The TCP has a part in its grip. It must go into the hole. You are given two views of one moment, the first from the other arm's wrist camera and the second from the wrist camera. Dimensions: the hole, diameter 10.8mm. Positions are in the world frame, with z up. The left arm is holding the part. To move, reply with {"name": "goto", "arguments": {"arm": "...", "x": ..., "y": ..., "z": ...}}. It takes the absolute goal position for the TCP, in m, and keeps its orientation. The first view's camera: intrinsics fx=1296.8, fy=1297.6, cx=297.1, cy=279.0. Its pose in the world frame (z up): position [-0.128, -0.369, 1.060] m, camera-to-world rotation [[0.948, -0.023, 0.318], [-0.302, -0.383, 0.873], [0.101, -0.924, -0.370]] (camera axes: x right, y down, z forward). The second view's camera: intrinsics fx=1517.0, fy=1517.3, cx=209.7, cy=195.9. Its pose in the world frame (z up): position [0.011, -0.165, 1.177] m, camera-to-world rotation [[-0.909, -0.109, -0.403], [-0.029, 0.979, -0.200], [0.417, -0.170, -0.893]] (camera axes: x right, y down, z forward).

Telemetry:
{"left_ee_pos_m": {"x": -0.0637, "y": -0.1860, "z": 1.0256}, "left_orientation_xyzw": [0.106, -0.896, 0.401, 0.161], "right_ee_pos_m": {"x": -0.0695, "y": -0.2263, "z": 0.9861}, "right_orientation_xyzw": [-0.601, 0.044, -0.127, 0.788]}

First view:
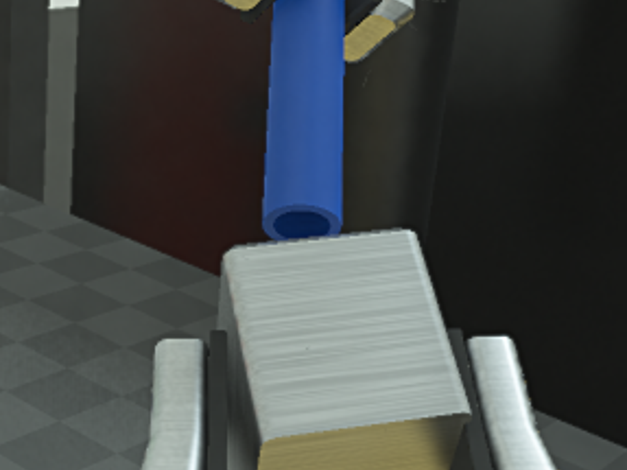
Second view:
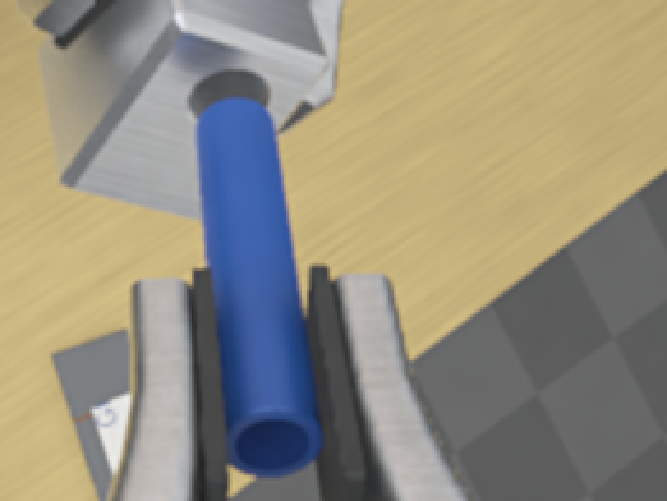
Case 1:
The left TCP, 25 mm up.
{"name": "goto", "arguments": {"arm": "left", "x": -0.0637, "y": -0.1860, "z": 1.0506}}

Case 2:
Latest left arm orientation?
[0.106, -0.896, 0.401, 0.161]

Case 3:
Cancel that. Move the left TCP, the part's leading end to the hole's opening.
{"name": "goto", "arguments": {"arm": "left", "x": -0.0650, "y": -0.1917, "z": 1.0205}}
